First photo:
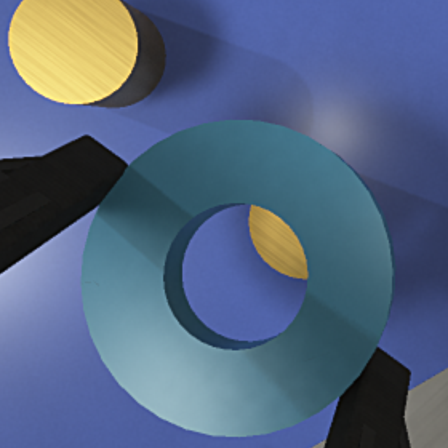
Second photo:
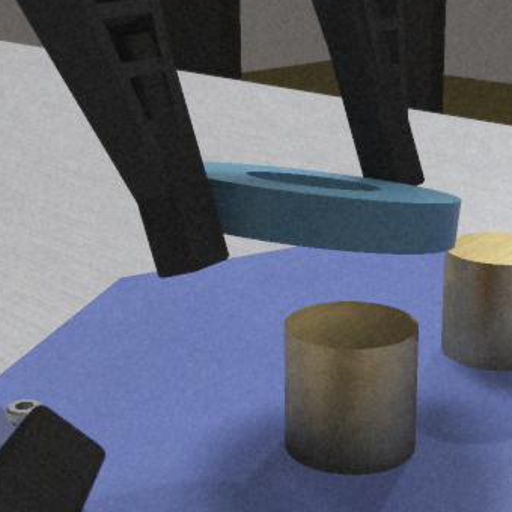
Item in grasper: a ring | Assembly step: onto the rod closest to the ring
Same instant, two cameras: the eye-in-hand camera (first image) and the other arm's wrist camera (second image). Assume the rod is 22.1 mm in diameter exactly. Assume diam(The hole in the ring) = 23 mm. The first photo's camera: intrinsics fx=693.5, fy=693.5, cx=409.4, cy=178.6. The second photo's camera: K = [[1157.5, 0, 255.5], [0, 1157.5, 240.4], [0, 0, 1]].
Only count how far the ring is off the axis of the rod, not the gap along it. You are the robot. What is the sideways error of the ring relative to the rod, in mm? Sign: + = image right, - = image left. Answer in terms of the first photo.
-9.5 mm
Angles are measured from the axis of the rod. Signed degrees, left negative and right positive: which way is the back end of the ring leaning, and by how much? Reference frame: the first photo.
-9°
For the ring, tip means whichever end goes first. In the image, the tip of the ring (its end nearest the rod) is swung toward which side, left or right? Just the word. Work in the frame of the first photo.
right
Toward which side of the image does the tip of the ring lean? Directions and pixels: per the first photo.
Right
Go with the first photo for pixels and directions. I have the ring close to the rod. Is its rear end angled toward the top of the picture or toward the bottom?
Top
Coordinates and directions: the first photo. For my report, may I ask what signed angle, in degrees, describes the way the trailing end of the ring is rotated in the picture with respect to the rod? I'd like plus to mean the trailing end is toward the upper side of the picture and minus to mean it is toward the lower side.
+7°
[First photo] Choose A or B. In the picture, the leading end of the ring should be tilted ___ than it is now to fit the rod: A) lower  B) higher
B
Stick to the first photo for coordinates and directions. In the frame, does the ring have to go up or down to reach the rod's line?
It has to go up in the frame.
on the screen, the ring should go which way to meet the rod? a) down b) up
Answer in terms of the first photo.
b
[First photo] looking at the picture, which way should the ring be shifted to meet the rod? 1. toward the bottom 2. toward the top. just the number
2
